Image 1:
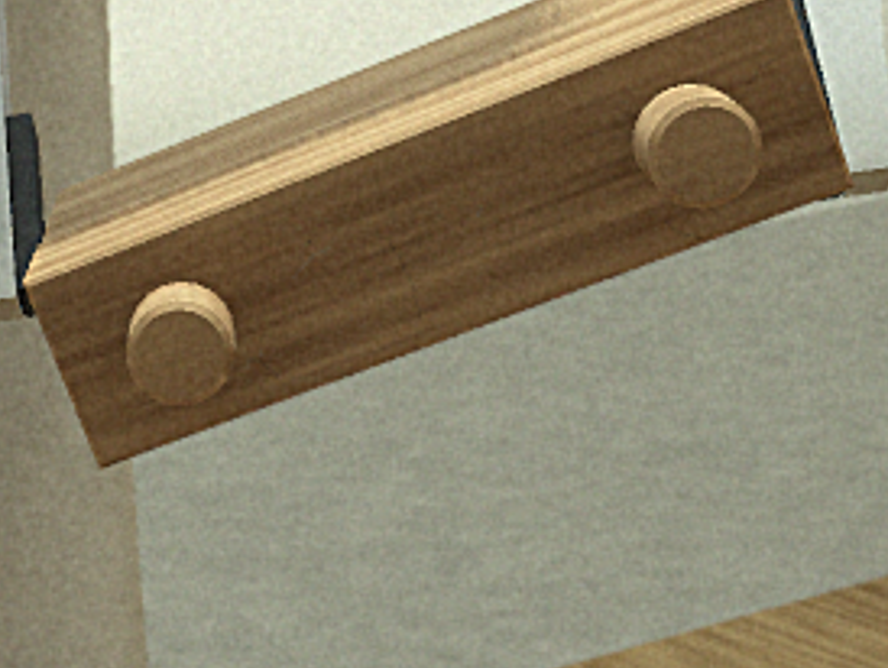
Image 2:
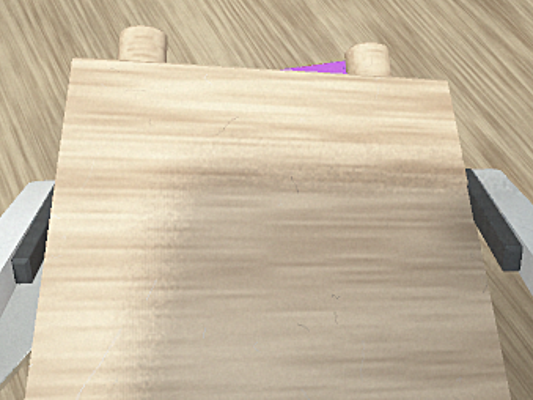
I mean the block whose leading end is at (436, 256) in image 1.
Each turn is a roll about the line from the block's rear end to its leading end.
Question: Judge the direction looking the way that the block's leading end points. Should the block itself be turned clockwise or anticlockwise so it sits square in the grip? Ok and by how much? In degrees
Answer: anticlockwise, 13 deg
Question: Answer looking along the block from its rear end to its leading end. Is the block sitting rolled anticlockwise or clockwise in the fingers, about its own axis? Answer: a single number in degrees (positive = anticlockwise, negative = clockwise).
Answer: -13
